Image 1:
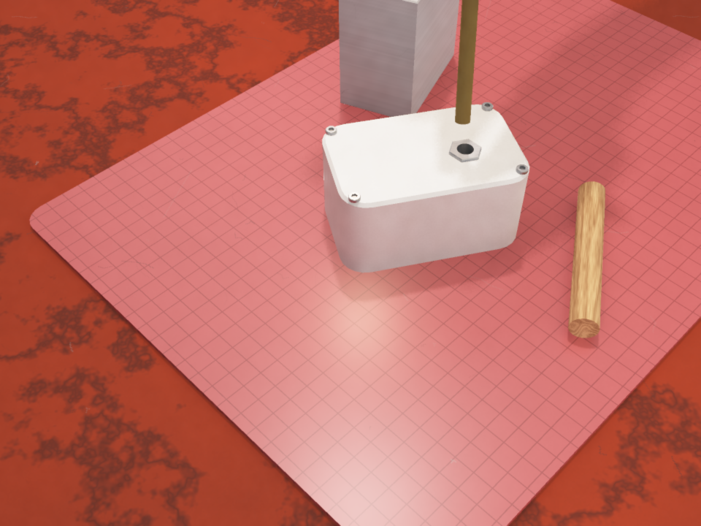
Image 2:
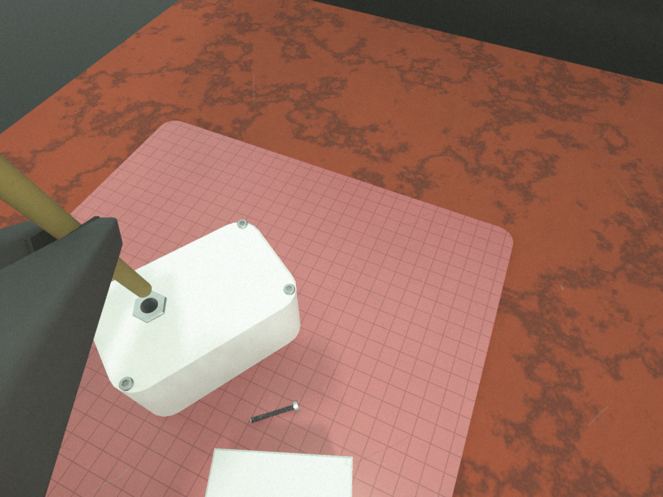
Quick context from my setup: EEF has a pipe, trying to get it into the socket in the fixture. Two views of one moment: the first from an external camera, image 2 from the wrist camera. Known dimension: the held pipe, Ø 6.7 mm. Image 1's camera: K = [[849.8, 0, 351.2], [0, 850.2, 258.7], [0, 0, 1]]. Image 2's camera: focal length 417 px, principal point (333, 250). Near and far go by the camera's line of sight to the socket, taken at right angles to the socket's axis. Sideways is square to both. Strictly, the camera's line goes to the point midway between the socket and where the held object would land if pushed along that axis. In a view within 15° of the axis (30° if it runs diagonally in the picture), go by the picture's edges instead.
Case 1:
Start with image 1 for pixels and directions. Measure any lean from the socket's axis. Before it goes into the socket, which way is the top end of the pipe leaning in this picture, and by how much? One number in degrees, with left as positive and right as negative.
3°
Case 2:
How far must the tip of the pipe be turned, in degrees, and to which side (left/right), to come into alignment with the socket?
3 degrees, left
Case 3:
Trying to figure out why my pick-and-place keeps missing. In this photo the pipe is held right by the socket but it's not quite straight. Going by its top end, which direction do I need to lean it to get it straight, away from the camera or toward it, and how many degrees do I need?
Toward the camera, 16°
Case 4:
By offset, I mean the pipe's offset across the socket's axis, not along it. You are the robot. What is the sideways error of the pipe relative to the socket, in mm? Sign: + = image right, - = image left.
-2.7 mm
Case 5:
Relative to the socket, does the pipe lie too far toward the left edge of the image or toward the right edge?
It lies too far toward the left edge.
